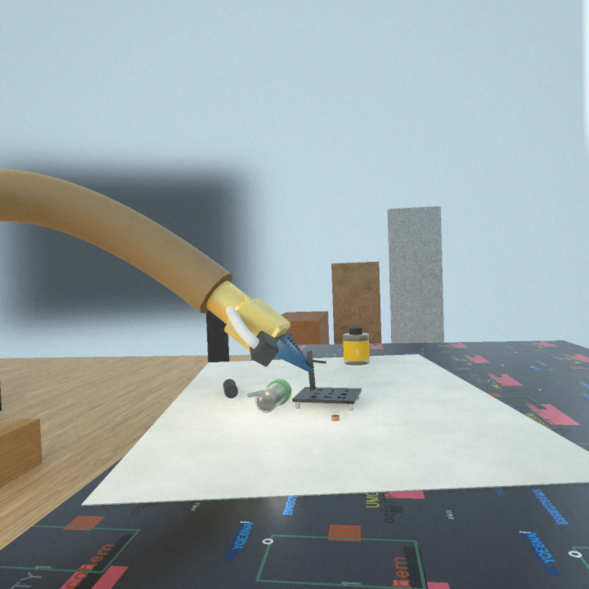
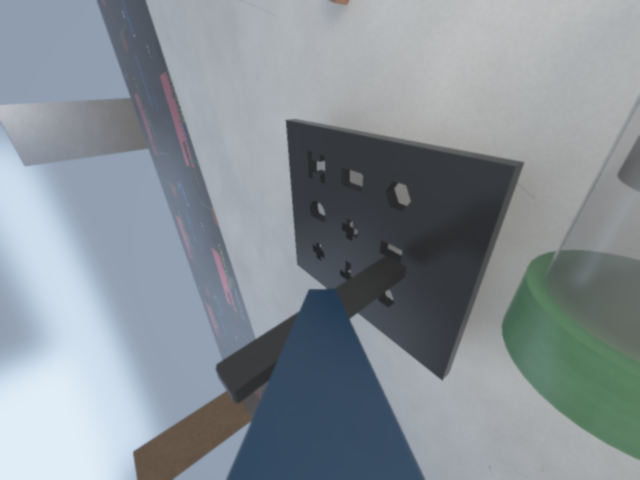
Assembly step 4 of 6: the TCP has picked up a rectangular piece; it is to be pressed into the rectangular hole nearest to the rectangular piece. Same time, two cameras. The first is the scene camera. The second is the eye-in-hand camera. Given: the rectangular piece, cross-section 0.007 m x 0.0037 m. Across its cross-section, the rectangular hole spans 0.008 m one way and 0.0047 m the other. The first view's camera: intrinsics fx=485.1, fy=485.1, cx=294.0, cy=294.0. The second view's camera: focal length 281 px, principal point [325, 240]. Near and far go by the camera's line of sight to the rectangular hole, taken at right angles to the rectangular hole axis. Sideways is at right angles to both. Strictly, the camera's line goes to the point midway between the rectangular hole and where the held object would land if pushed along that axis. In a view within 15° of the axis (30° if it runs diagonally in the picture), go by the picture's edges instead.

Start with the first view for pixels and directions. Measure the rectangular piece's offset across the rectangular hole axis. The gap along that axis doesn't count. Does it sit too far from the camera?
Yes.

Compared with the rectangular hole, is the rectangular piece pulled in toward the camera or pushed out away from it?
Pushed out

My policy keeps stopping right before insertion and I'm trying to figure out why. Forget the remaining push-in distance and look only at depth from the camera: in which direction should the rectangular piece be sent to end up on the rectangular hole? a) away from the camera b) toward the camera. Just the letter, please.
b

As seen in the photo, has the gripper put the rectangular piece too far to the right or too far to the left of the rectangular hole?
It has put it too far to the left.

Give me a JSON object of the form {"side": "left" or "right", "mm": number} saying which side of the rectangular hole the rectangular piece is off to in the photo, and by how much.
{"side": "left", "mm": 5.2}

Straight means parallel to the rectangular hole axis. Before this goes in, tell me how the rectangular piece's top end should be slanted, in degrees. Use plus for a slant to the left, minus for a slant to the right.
-3°

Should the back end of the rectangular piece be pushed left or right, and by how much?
Right, 3°

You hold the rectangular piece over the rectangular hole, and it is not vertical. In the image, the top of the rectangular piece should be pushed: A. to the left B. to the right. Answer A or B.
B
